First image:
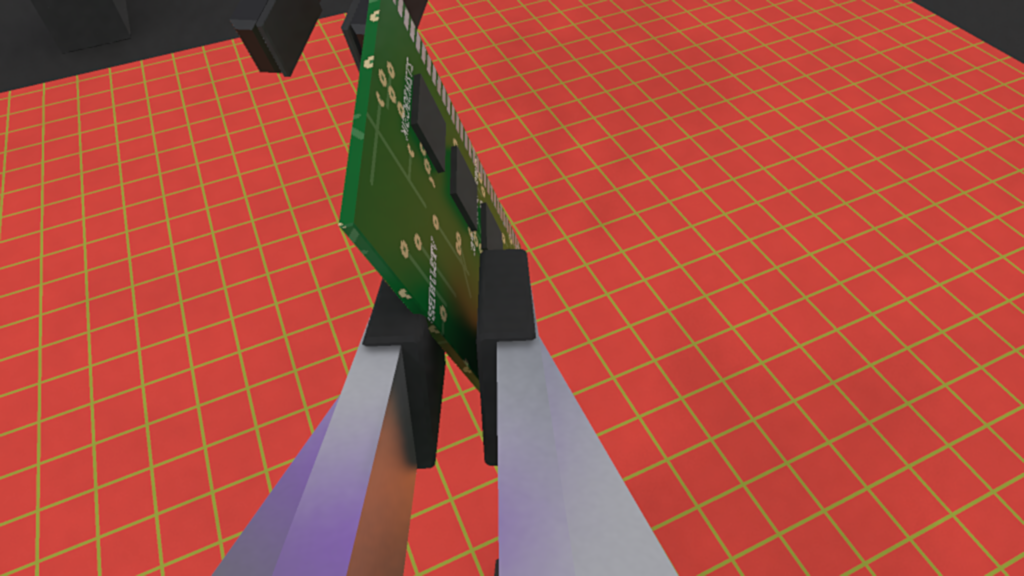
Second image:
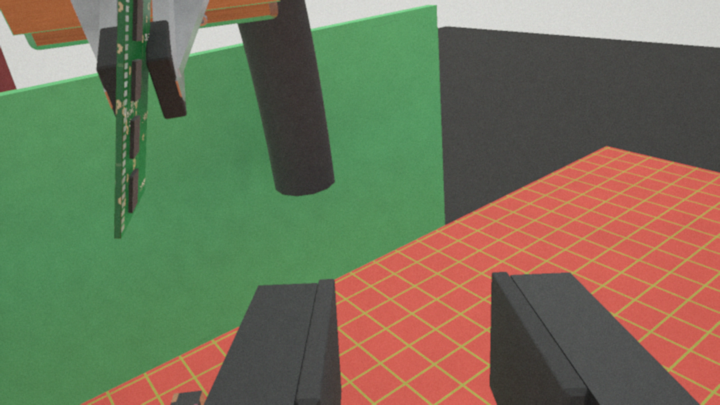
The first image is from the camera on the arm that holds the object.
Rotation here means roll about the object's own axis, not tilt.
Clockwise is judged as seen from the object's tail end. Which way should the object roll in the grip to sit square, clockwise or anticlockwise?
clockwise
